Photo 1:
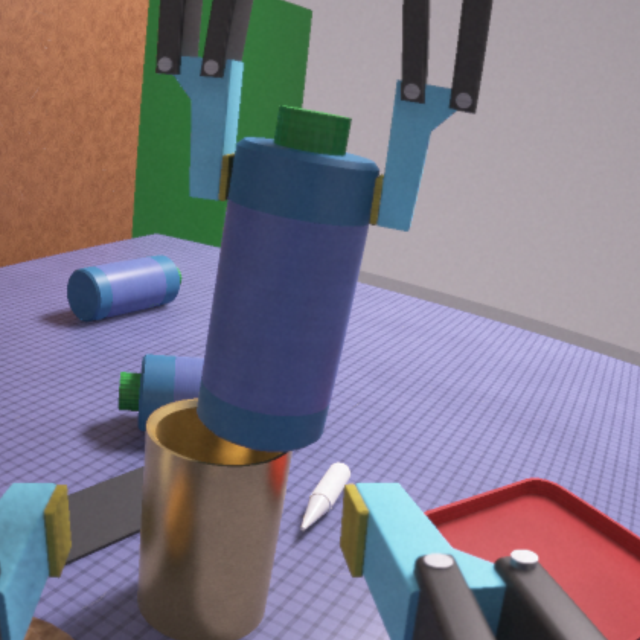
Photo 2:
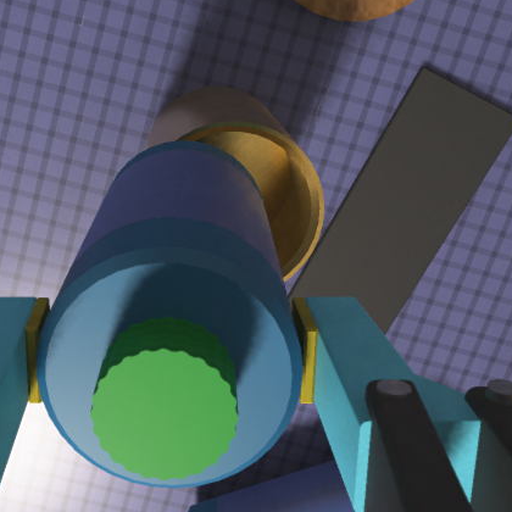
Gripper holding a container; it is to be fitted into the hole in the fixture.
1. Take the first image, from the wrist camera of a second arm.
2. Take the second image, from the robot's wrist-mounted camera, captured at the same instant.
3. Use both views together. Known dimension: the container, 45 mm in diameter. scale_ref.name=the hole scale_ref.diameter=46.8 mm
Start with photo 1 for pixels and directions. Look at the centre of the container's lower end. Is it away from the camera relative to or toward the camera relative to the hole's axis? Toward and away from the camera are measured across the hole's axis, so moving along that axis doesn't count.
toward
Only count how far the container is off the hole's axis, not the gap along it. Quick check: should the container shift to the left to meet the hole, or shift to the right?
It should shift to the left.
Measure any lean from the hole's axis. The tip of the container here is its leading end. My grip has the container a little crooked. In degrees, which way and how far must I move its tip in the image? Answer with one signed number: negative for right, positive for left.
-3°
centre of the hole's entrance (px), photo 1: (220, 429)
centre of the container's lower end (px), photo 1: (259, 422)
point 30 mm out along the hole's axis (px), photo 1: (229, 351)
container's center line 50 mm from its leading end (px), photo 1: (285, 286)
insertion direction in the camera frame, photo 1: [-0.09, 0.89, 0.44]
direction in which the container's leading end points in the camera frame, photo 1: [-0.13, 0.88, 0.45]
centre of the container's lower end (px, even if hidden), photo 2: (184, 218)
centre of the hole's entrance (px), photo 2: (231, 213)
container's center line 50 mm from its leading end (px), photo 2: (177, 281)
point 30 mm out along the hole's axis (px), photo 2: (241, 245)
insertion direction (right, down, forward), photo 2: [0.00, -0.29, 0.96]
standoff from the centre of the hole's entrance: 6 mm
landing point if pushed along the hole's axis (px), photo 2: (183, 212)
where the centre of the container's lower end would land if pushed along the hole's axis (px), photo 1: (257, 438)
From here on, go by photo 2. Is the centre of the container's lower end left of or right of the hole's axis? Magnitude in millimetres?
left, 13 mm
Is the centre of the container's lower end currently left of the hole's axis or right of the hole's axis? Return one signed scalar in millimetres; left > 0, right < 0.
13
